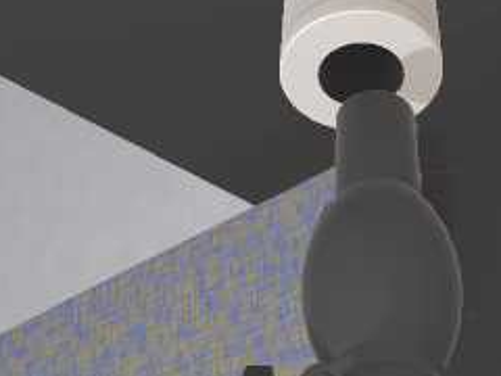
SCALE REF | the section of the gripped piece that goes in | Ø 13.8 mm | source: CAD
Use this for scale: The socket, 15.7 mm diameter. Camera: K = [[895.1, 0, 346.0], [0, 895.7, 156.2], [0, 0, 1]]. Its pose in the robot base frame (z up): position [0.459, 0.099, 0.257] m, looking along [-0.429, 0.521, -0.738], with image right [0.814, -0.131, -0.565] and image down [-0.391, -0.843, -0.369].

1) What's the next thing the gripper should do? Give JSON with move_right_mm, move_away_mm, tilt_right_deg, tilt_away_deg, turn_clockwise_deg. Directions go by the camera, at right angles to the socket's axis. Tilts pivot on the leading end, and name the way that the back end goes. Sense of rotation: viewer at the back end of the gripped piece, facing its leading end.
{"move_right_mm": -2.3, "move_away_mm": -1.0, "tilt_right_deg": 0, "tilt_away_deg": 0, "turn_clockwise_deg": 0}
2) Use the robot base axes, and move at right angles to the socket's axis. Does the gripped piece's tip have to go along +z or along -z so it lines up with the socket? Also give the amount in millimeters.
+z, 2 mm
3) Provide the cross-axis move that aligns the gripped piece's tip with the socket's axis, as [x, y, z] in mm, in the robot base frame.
[-1.4, 0.5, 2.1]
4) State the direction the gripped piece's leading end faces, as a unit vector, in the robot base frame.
[0.00, 0.97, -0.22]
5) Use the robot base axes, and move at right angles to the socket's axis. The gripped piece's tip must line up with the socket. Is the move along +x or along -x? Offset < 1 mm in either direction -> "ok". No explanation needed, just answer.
-x
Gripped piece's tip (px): [375, 117]
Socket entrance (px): [361, 75]
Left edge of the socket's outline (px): [317, 77]
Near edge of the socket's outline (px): [360, 42]
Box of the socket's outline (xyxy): [317, 42, 404, 106]
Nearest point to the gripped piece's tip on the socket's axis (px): [361, 113]
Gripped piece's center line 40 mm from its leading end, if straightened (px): [381, 314]
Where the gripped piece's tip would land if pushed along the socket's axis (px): [374, 79]
